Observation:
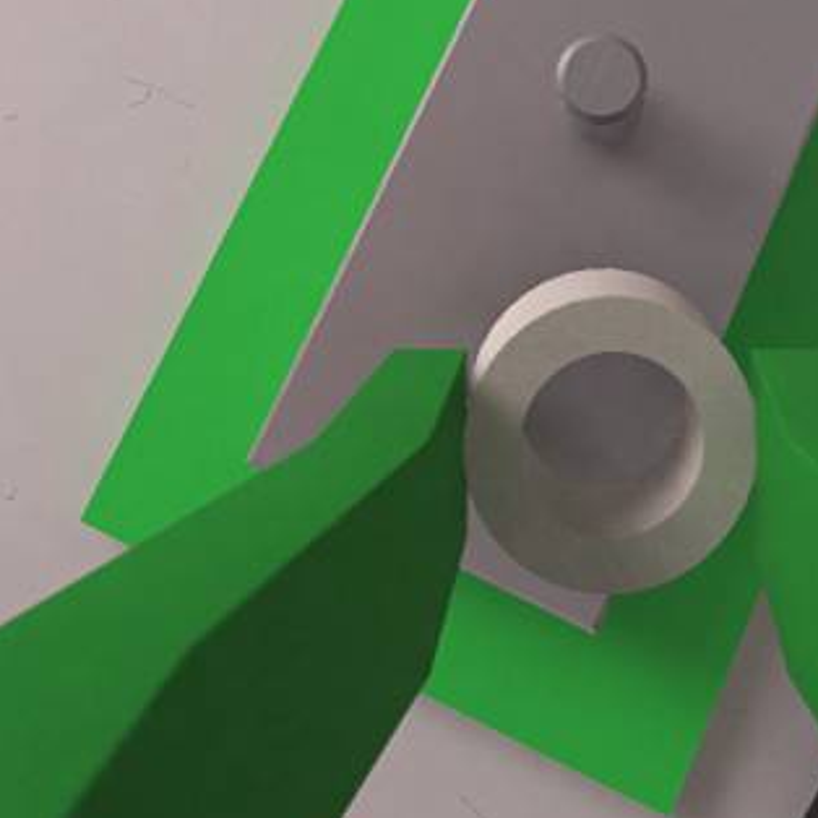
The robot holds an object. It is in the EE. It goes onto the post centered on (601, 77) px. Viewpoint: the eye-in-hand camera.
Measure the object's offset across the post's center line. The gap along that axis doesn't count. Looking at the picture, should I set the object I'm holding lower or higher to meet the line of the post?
higher
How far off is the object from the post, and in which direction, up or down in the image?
40.0 mm down
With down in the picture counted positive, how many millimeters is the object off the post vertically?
40.0 mm
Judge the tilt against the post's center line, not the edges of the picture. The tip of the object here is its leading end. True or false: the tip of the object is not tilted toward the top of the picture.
False
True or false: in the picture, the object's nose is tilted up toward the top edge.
True
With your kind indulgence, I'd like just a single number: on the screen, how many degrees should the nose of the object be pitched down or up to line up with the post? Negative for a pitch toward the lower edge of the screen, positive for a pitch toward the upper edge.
-10°
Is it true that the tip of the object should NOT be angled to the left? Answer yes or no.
yes
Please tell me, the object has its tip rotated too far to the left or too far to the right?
Too far to the left.
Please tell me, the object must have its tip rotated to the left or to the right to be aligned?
To the right.
